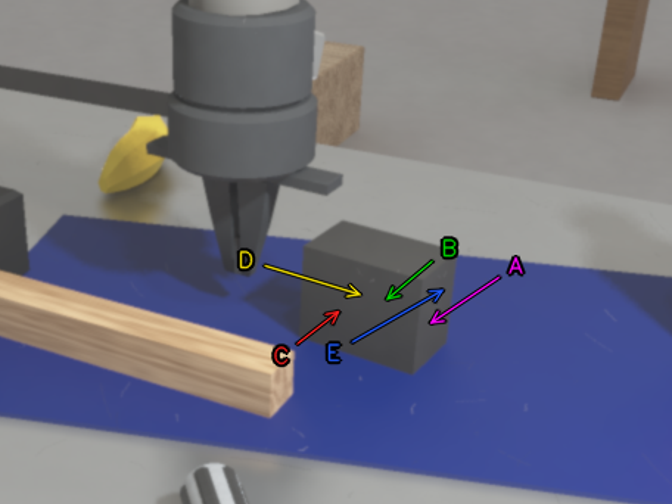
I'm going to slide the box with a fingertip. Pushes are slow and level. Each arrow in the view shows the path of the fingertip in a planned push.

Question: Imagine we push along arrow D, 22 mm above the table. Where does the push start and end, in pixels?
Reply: From [264, 265] to [359, 294]

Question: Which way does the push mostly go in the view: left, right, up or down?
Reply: right

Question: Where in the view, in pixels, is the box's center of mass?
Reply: [376, 295]

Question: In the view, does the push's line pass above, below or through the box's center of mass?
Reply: Through it

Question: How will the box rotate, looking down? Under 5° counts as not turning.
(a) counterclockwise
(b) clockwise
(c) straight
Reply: c
